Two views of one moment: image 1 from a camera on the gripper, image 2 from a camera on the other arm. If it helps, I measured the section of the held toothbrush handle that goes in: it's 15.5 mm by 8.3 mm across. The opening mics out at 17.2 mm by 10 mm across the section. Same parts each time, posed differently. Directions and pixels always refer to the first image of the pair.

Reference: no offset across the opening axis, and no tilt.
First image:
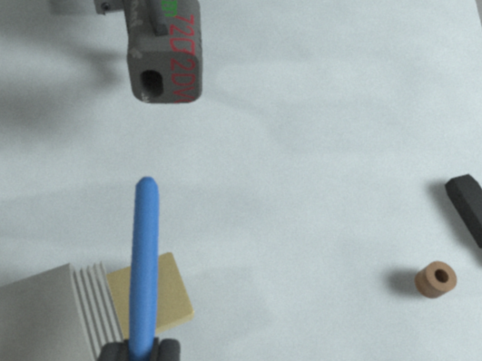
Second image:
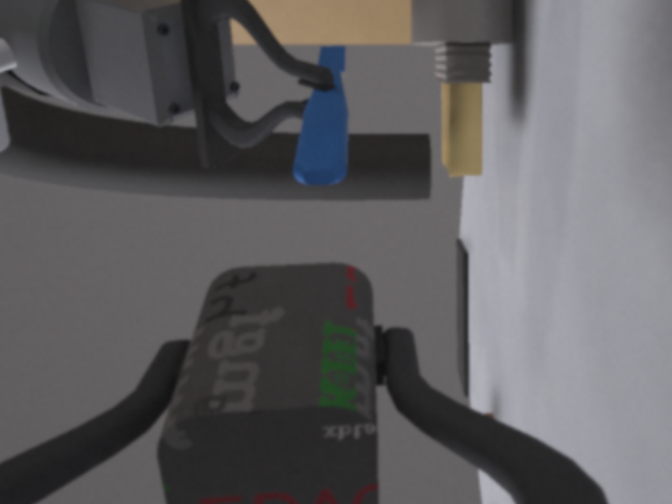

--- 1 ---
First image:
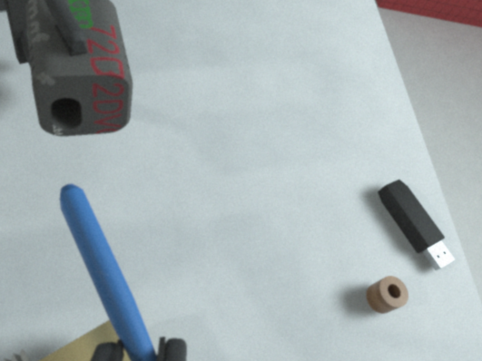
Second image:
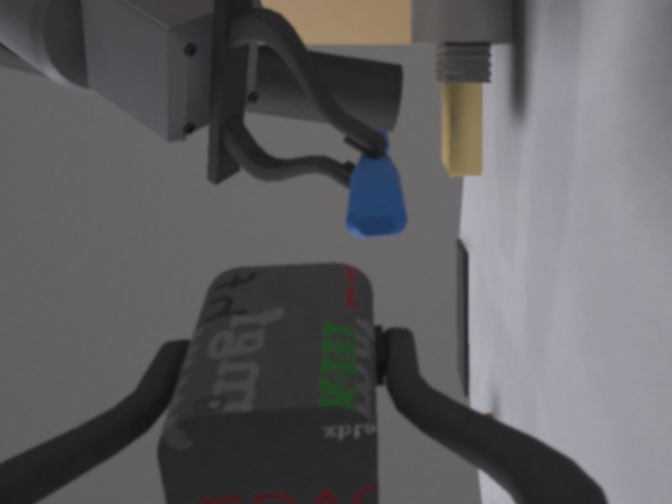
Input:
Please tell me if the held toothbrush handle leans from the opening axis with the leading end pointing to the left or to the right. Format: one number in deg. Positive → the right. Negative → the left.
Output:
-14
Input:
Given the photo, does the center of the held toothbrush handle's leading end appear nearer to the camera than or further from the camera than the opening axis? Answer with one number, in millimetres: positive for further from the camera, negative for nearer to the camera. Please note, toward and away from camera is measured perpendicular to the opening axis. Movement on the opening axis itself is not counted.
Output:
+15.6
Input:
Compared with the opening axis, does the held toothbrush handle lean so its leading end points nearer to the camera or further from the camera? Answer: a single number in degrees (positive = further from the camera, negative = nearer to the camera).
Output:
-1
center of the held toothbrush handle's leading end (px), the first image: (67, 190)
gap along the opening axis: 21.7 mm

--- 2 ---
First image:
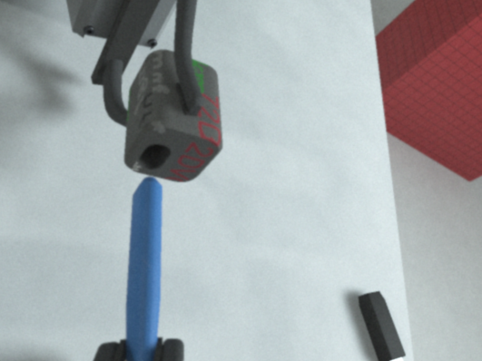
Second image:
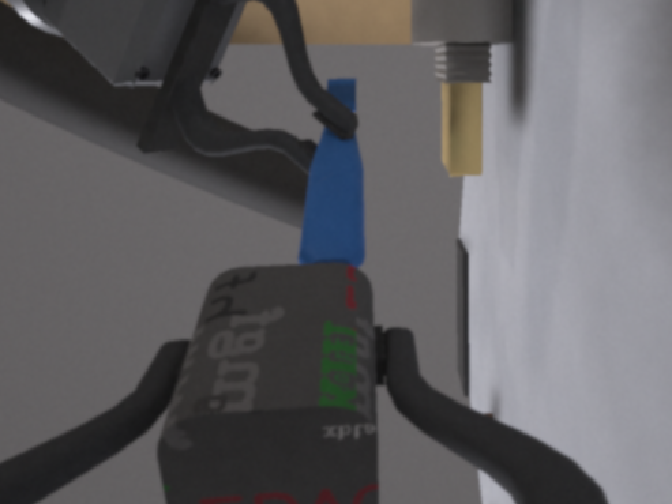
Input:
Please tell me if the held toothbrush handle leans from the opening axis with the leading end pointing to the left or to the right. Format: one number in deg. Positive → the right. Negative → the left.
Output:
0
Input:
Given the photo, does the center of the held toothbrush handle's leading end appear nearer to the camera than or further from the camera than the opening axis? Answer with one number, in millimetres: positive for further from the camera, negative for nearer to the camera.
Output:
+4.4
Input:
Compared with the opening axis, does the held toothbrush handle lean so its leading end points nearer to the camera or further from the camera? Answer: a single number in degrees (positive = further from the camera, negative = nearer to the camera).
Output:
0
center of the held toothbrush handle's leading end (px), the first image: (147, 182)
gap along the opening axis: 8.8 mm
